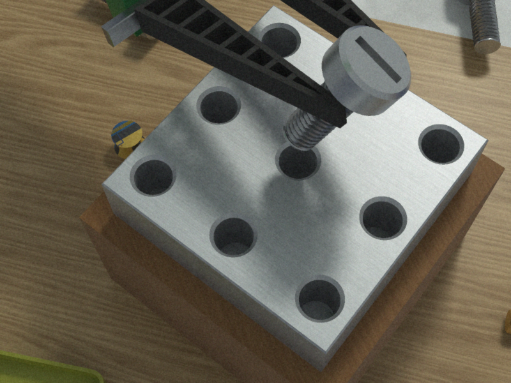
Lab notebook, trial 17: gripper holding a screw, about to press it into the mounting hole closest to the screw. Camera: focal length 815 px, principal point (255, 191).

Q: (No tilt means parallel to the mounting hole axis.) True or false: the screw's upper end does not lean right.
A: false
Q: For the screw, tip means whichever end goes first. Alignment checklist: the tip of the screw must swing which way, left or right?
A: right
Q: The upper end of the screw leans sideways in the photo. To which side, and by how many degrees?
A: Right, 28°
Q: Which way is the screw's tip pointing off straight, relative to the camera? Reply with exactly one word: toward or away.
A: toward
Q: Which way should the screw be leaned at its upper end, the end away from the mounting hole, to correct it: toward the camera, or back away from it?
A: Toward the camera
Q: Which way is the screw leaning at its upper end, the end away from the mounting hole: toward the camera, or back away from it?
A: Back away from it
